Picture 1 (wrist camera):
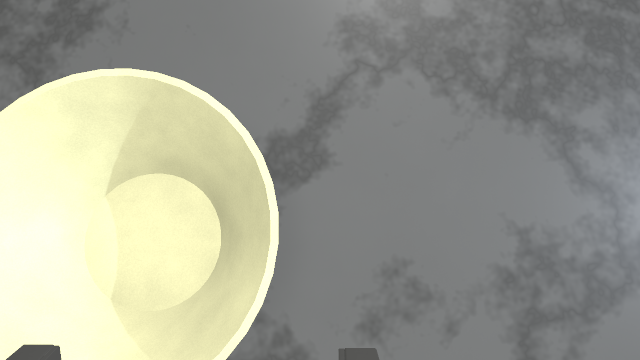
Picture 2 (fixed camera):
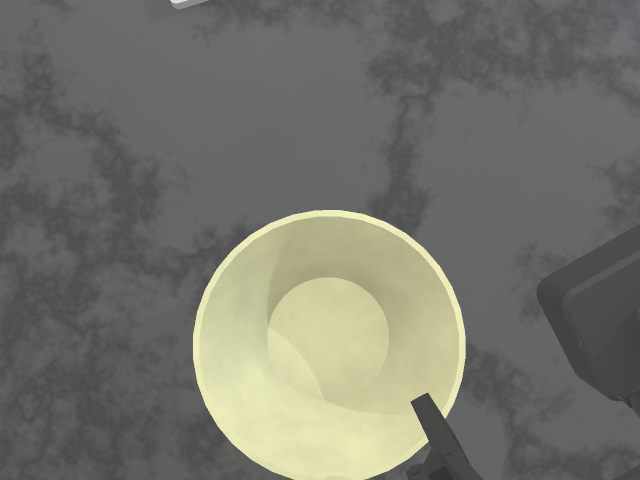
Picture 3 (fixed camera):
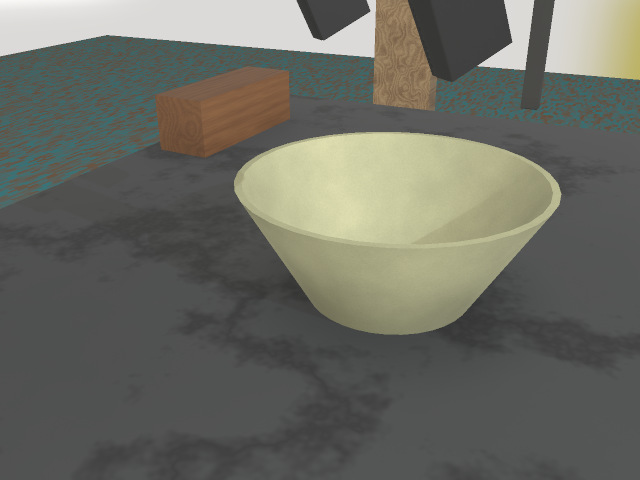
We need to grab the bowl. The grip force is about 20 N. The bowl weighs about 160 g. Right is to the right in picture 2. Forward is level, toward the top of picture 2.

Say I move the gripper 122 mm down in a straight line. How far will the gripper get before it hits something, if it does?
About 88 mm
